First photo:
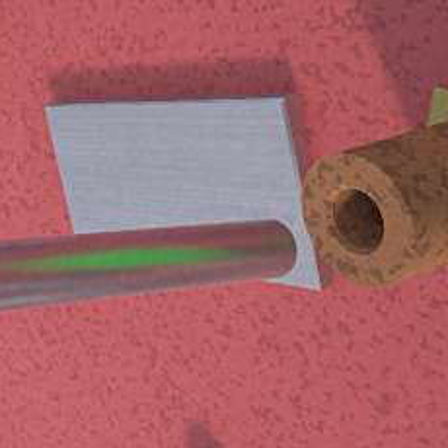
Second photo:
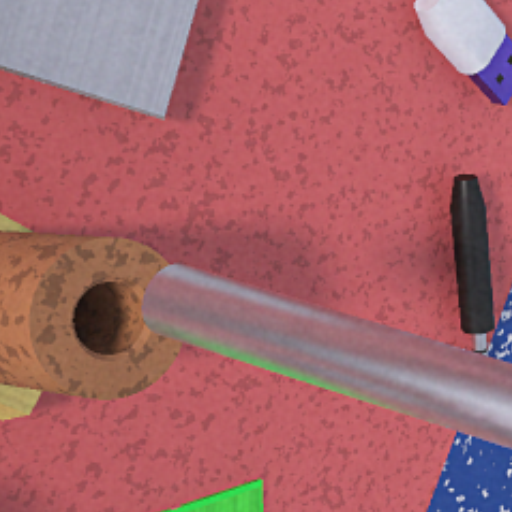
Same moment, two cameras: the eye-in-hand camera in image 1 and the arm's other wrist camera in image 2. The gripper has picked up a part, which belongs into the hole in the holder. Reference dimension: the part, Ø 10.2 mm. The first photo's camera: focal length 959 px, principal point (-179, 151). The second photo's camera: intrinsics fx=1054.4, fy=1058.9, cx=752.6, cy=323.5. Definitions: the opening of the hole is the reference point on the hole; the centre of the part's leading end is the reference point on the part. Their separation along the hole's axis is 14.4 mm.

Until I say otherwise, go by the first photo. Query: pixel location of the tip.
(270, 248)
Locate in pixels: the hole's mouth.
(354, 220)
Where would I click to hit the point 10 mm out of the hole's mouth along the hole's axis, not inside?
(305, 234)
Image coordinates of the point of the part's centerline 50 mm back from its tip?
(32, 272)
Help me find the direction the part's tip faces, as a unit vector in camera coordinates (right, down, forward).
[0.90, -0.03, 0.43]
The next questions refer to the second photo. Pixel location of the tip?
(172, 299)
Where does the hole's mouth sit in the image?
(113, 318)
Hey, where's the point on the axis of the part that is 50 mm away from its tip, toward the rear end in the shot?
(493, 400)
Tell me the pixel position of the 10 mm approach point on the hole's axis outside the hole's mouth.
(159, 323)
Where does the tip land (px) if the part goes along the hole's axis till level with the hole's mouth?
(105, 293)
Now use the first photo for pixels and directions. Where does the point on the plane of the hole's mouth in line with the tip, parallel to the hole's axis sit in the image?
(339, 227)
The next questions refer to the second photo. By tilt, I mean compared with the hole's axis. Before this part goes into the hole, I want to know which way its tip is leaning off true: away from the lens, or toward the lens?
Toward the lens
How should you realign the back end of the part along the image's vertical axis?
Tilt it up
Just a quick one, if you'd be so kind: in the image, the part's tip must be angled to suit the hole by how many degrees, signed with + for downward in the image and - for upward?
+10°
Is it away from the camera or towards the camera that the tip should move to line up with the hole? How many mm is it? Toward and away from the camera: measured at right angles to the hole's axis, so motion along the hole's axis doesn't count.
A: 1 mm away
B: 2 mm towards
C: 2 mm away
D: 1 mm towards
C
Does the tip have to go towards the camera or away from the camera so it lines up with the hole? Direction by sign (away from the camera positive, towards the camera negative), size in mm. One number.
2
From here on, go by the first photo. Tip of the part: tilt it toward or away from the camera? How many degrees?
Toward, 14°
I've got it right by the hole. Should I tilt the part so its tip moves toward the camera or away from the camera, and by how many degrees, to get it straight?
Tip toward the camera, 14°
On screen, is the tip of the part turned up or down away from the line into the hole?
down
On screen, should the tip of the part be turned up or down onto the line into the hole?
up
